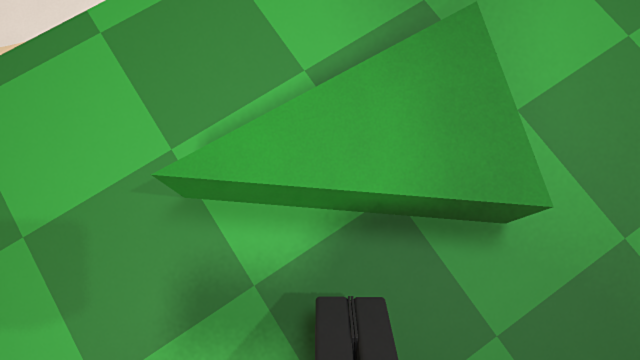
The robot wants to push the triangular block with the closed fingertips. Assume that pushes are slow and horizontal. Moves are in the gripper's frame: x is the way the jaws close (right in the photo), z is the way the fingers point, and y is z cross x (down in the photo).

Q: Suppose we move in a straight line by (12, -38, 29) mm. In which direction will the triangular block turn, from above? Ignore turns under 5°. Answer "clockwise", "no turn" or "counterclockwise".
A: no turn

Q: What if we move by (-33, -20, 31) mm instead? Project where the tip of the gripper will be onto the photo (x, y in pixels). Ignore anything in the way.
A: (249, 207)

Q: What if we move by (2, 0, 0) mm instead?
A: (356, 315)

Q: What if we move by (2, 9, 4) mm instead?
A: (355, 329)
